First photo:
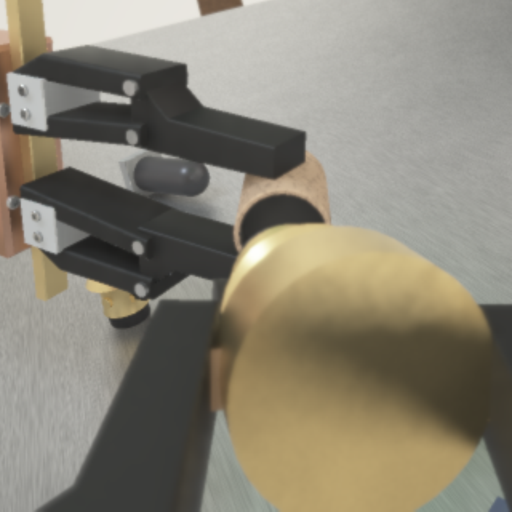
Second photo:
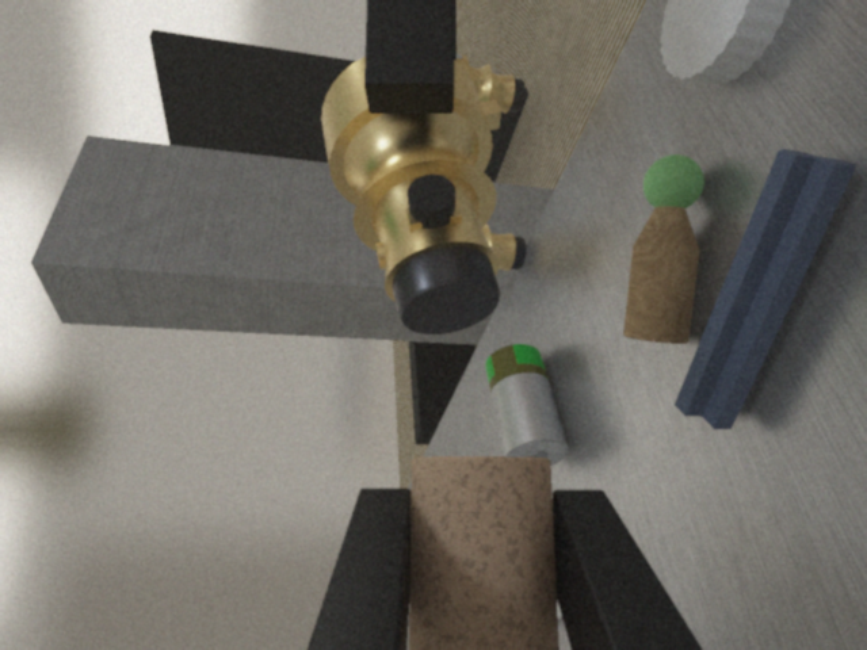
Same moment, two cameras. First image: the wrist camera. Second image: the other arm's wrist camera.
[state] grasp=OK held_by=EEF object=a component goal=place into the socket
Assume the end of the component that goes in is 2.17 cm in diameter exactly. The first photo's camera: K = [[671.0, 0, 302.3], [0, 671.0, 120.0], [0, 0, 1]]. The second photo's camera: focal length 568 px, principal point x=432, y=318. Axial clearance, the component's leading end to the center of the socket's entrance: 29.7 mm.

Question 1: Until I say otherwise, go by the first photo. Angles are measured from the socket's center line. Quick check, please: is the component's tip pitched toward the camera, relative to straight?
No

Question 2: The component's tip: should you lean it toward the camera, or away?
toward

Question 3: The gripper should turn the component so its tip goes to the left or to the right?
So the tip goes to the right.

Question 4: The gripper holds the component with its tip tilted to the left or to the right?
The tip is tilted to the left.

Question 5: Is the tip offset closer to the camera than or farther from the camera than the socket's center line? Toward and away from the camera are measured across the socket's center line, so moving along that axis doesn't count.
closer

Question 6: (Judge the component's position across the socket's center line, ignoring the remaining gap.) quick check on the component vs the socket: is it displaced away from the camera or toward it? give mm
toward the camera, 6 mm
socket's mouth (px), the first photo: x=283, y=234
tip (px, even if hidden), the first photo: x=280, y=271
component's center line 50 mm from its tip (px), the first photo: x=351, y=367
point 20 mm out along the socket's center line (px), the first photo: x=281, y=272
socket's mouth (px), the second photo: x=480, y=458
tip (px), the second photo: x=450, y=310
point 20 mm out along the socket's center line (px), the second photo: x=479, y=356
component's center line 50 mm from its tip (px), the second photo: x=406, y=139
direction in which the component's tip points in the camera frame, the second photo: [0.20, 0.86, -0.47]
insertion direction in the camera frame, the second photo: [-0.01, 0.97, -0.26]
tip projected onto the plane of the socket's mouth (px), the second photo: x=450, y=458
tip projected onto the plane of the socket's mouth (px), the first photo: x=283, y=215

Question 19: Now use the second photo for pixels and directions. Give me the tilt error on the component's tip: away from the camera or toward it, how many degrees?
Toward the camera, 13°

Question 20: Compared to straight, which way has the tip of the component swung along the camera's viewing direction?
Toward the camera

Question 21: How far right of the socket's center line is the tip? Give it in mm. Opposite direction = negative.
-6

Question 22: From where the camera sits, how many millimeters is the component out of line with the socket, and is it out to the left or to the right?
6 mm, to the left
